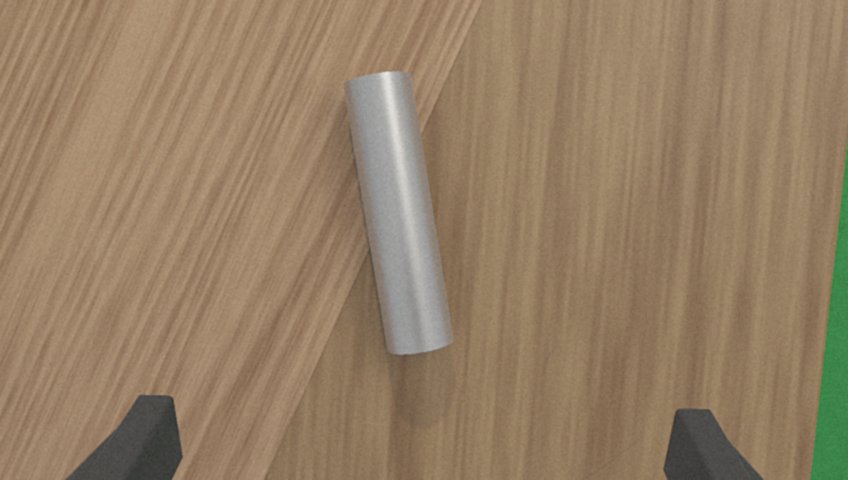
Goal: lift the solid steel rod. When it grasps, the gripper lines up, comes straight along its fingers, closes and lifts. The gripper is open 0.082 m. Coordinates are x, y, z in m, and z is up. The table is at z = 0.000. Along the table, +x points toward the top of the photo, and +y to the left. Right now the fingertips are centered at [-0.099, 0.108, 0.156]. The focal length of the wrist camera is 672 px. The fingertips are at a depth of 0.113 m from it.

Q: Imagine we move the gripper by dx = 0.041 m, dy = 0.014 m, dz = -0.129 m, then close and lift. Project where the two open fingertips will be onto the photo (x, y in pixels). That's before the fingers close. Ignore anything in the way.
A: [271, 188] and [501, 194]

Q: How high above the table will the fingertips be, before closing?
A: 0.027 m

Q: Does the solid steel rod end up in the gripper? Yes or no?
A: No
